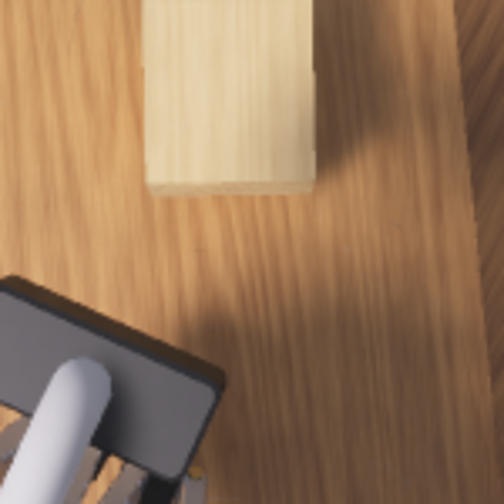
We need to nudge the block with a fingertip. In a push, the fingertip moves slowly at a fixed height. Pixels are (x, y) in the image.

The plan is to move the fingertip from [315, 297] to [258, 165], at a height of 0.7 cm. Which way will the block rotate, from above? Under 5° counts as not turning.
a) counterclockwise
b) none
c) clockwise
b
